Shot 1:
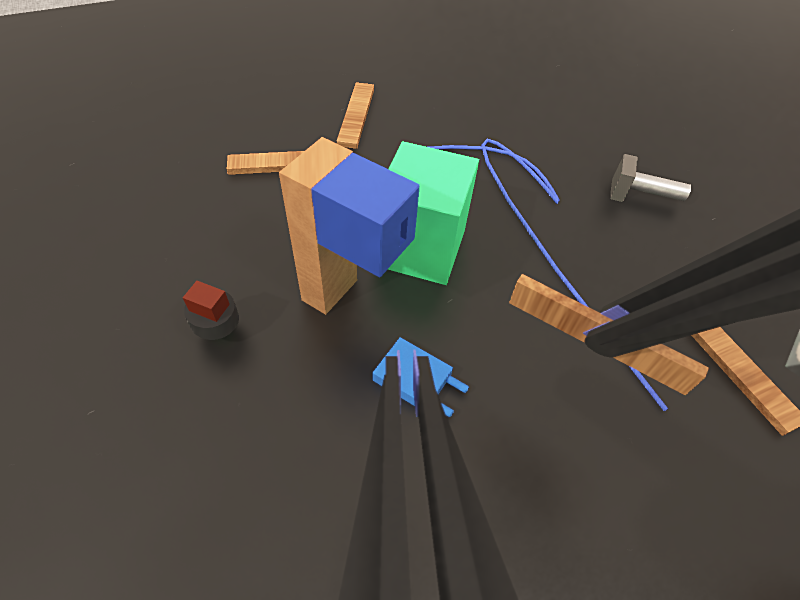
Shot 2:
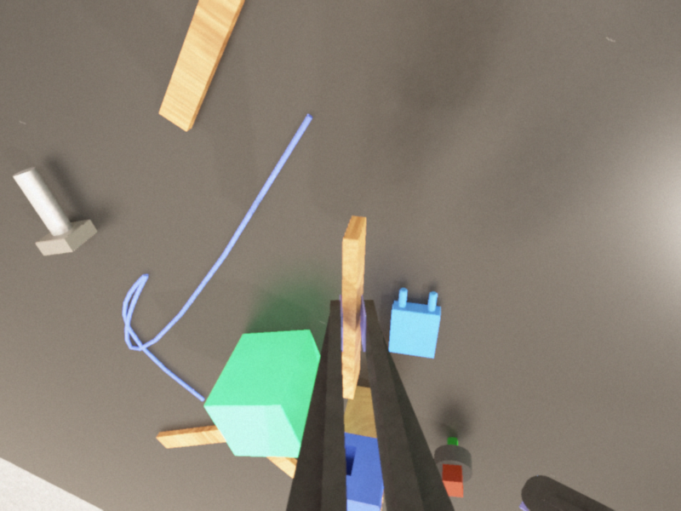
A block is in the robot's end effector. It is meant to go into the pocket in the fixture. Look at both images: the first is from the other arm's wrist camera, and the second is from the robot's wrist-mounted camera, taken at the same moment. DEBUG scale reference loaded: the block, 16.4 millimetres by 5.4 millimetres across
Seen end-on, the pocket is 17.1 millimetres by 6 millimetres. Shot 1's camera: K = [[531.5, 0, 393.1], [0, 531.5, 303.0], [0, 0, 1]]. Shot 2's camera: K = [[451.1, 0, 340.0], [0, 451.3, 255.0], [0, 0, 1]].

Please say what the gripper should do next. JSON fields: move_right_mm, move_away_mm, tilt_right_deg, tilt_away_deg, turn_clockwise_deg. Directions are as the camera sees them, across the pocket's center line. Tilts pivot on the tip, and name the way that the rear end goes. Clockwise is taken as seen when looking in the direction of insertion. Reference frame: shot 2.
{"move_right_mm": 0.0, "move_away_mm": 0.0, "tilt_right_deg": 0, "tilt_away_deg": 0, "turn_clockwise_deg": 0}
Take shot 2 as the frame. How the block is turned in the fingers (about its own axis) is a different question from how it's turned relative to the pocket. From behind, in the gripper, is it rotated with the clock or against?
with
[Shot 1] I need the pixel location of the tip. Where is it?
(515, 288)
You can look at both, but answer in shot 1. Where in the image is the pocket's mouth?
(403, 231)
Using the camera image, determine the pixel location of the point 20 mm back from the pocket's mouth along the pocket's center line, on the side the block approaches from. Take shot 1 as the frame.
(438, 249)
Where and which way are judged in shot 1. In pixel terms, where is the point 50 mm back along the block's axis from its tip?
(618, 341)
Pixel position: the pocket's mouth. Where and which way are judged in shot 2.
(348, 459)
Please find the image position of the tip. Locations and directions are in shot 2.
(350, 384)
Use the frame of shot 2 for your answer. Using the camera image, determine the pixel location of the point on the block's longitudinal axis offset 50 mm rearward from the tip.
(352, 300)
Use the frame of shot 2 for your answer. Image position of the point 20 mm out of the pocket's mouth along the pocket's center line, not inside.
(349, 437)
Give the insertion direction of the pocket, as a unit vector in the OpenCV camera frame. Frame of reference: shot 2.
[-0.01, 0.82, 0.57]
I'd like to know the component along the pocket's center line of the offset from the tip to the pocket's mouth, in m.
0.0616 m
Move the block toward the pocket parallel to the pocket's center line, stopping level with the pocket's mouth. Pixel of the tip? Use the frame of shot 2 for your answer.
(348, 459)
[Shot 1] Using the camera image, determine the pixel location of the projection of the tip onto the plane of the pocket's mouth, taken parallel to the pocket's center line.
(403, 231)
